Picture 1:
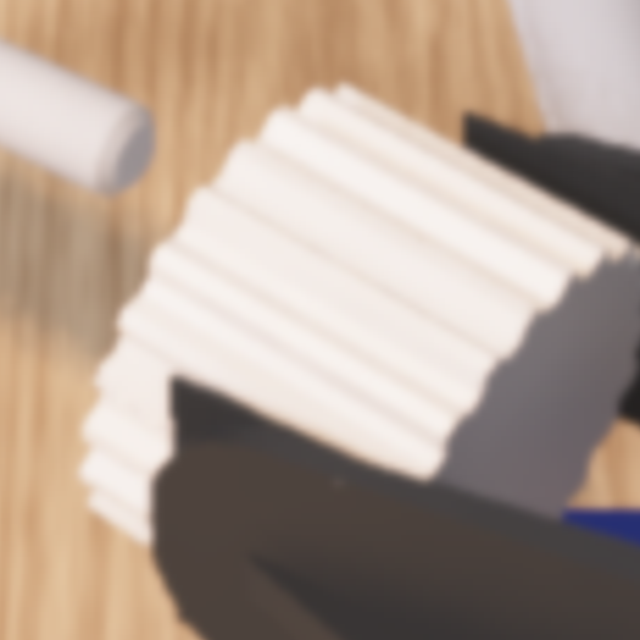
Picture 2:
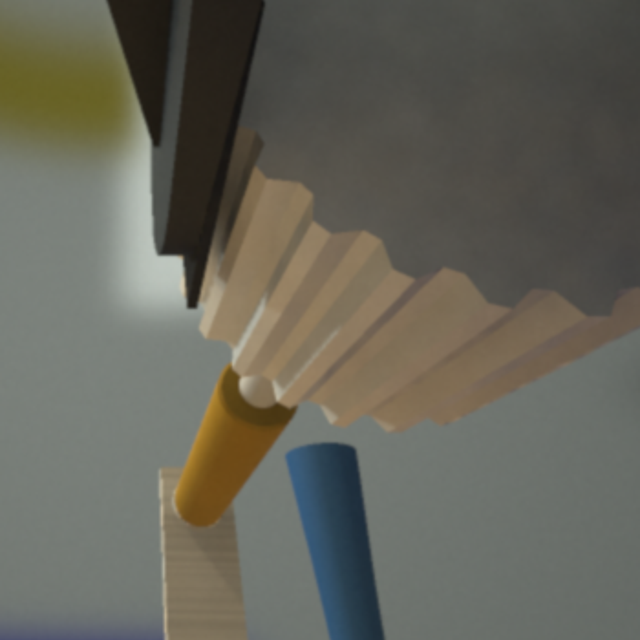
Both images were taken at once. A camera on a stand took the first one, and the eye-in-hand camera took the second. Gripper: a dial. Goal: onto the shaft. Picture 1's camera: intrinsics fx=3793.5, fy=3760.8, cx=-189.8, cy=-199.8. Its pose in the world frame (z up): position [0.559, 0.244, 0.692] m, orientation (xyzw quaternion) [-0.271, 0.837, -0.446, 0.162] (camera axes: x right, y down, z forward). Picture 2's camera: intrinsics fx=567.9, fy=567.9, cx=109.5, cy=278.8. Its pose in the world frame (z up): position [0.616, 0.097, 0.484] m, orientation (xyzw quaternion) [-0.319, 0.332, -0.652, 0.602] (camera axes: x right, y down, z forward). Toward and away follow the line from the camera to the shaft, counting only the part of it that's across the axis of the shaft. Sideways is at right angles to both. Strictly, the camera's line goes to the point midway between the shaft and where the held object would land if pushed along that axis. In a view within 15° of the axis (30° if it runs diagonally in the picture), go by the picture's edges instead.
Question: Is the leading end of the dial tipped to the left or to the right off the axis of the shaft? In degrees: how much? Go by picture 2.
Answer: Left, 3°

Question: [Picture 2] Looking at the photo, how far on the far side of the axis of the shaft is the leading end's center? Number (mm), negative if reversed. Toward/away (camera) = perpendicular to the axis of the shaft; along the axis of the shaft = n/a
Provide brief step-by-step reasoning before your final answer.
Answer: Picture 2: leading end at (348, 257), shaft at (325, 265)
Picture 1: leading end at (233, 305), shaft at (135, 156)
Let g be the gap along the axis, d the offset away from picture 2's camera, and s the offset to the right in picture 2
s ≈ 1.7 mm
In picture 2 it looks 1.7 mm out along the axis: 0.66 g + 0.75 d - 0.01 s = 1.7
In picture 1 it looks 10.4 mm out along the axis: 0.89 g - 0.09 d + 0.44 s = 10.4
Solving: g = 10.2 mm, d = -6.7 mm
Final answer: -6.7

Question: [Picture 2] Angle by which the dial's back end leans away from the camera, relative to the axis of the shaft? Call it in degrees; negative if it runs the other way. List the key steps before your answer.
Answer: Leading end at (348, 257)
20 mm back along its center line: (458, 103)
If it were straight, that would be at (450, 83)
The difference has a component of 15.1 px nearer to the camera
At about 8.48 px/mm, that's 15.1 / 8.48 = 1.8 mm
Its back end leans asin(1.8 / 20) = 5° that way, so its leading end points further from the camera
Final answer: -5
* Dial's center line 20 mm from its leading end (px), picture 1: (479, 452)
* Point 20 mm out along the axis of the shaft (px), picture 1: (377, 272)
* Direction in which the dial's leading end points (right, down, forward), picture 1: [-0.76, -0.42, 0.50]
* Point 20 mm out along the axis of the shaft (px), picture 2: (396, 135)
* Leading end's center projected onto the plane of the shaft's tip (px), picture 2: (317, 312)
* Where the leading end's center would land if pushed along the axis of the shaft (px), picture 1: (114, 246)

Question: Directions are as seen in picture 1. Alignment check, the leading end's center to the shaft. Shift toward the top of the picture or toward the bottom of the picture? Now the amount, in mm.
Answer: Up, 6.3 mm

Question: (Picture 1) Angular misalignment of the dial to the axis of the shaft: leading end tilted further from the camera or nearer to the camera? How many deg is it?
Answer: Nearer, 4°

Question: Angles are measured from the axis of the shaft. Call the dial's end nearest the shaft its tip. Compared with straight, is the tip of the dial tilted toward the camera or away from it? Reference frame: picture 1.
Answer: The tip is tilted 4° toward the camera.
